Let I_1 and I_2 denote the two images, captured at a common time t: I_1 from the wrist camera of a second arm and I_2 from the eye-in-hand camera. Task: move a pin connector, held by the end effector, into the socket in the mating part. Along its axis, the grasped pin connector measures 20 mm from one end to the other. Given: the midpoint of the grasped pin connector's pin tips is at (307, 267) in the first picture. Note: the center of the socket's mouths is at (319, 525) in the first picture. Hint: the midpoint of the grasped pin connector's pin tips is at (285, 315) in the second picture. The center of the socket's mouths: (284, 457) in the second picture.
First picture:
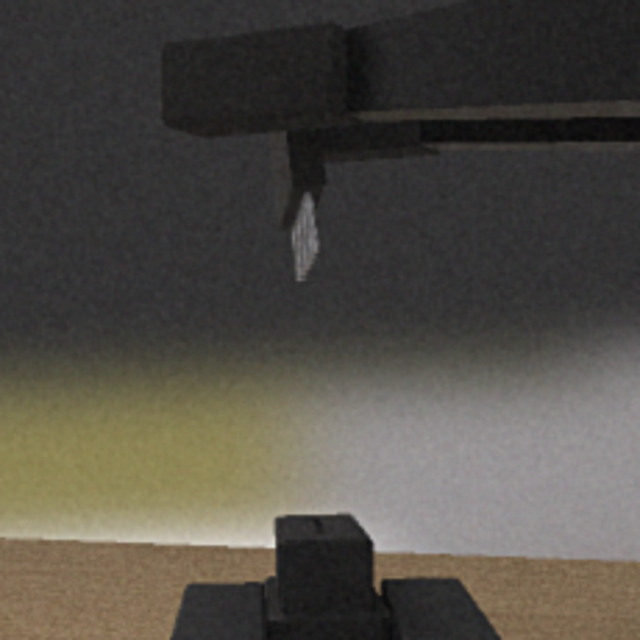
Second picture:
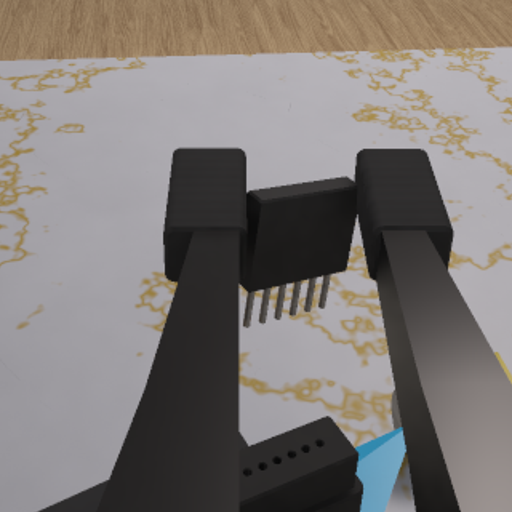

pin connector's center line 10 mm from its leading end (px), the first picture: (297, 177)
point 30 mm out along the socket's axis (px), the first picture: (310, 249)
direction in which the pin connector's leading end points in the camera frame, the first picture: [0.10, 0.99, -0.14]
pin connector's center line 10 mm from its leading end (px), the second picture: (295, 252)
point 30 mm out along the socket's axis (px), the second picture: (298, 302)
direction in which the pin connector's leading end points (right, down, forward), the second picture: [-0.15, 0.93, 0.35]
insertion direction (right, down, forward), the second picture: [-0.07, 0.88, 0.46]
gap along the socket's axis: 27.9 mm
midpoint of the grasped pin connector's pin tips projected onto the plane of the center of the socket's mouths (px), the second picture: (273, 458)
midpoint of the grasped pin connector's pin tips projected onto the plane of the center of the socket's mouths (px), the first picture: (315, 528)
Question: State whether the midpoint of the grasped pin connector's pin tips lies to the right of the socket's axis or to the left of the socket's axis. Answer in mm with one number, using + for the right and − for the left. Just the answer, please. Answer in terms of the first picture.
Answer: -0.4
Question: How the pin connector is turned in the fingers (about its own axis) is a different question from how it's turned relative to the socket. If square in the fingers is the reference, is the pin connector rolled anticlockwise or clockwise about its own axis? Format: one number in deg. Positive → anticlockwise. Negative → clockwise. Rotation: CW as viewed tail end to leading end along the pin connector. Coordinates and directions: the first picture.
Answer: 31.1
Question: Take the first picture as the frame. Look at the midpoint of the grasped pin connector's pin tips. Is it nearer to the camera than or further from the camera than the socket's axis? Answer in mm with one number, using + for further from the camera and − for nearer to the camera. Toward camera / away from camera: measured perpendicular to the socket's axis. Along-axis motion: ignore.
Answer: -1.7
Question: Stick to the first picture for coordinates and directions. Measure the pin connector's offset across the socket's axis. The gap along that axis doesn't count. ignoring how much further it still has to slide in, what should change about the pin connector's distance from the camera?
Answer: make it farther
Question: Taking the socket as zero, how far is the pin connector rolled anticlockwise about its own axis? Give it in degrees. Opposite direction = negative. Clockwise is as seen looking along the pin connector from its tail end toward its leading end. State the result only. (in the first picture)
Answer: 4.0
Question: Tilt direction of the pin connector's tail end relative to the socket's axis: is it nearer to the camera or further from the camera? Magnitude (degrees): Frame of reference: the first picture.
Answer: 7.2° further
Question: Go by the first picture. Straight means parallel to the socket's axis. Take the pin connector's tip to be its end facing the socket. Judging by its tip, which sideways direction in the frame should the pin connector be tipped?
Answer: Left
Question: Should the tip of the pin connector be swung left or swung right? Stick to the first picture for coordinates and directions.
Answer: It should be swung left.
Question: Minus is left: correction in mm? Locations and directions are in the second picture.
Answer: 1.7 mm
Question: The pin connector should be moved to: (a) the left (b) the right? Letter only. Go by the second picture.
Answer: b
